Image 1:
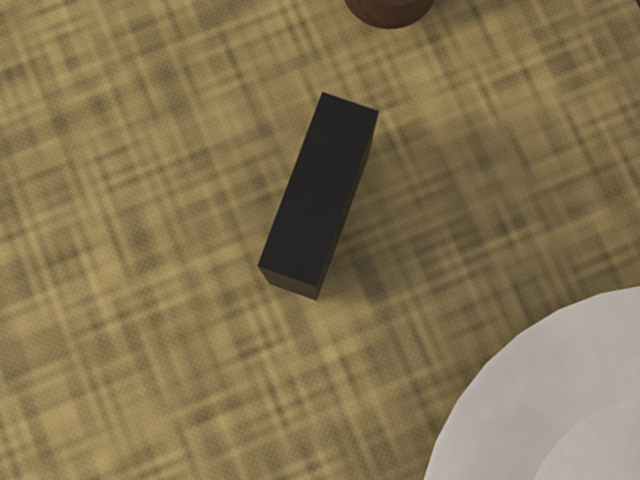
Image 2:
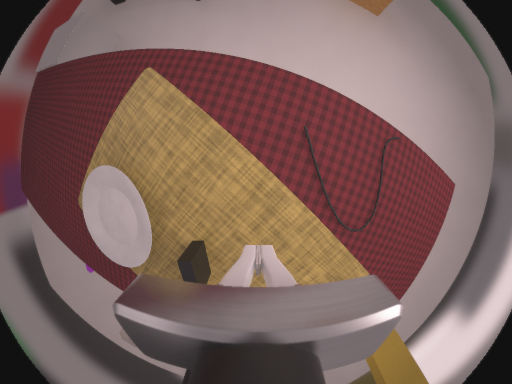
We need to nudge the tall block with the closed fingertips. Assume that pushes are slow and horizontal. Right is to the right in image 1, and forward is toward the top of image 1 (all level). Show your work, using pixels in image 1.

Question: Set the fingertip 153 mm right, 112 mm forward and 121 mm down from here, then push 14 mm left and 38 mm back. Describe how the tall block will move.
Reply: Center of mass: (319, 205)
Path: (371, 71) to (340, 157)
The line of the push goes through the center of mass.
That leaves almost no lever to turn it.
Answer: It slides along with almost no turn.
